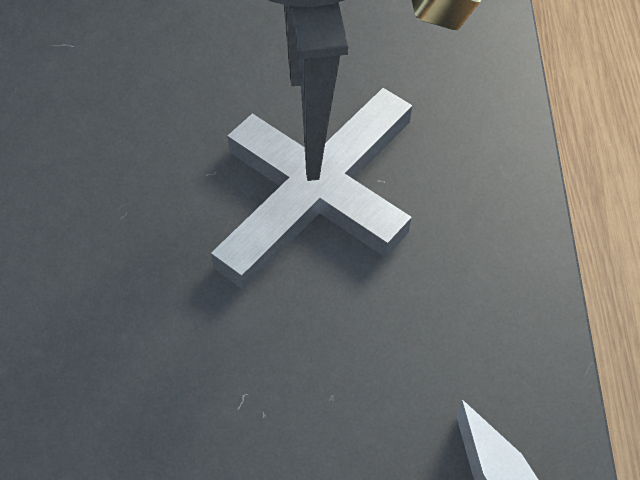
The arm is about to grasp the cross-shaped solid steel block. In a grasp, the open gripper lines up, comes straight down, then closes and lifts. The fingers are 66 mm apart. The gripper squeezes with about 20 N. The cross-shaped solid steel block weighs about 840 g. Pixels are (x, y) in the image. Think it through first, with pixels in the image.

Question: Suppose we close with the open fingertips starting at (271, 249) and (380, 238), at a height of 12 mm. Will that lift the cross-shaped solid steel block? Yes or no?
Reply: Way in: a finger hits the cross-shaped solid steel block at (270, 240).
Answer: No
